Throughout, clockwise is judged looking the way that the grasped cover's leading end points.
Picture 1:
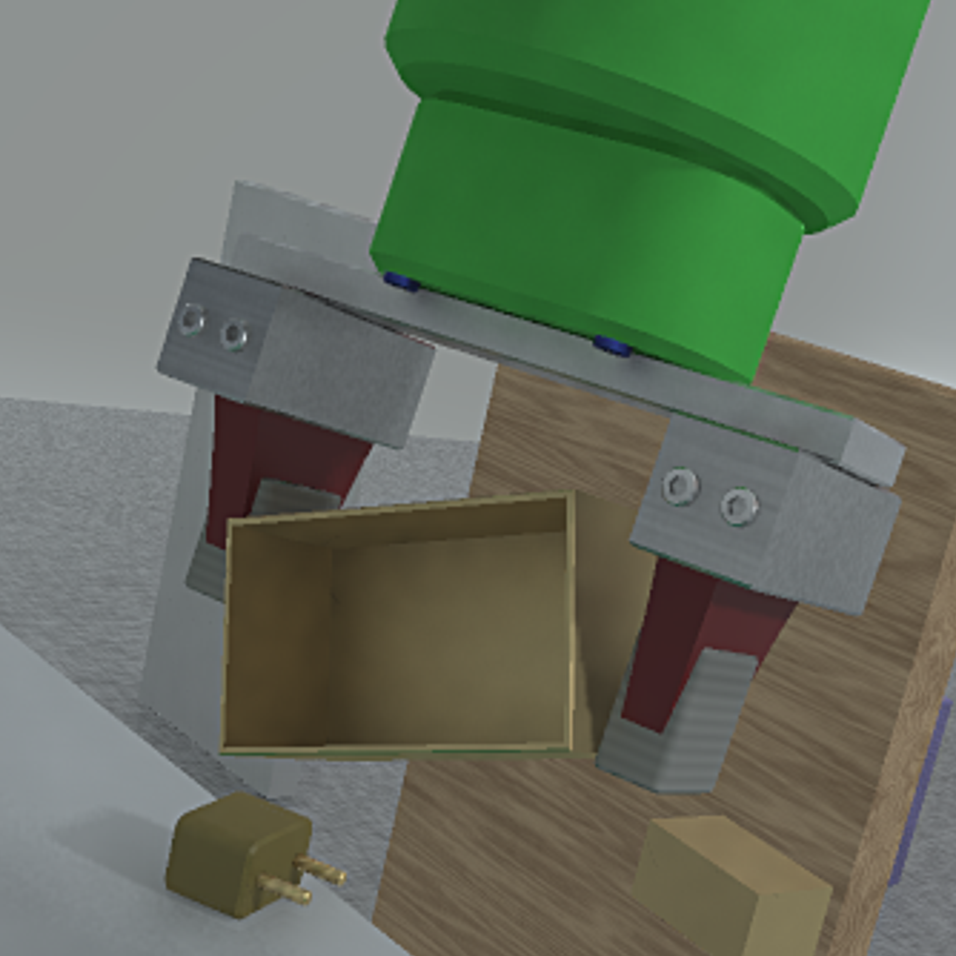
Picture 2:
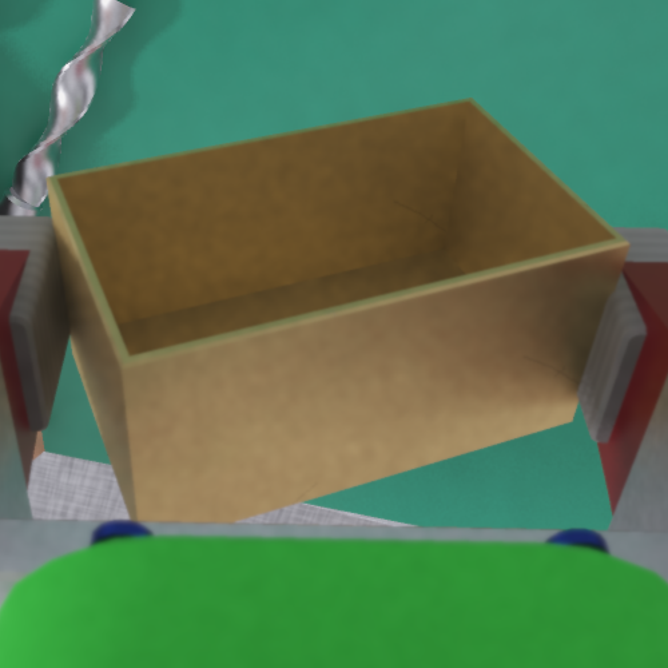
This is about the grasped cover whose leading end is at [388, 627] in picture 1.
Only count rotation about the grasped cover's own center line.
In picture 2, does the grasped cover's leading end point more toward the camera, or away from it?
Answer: toward

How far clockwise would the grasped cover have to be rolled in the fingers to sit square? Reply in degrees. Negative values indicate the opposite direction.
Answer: -22
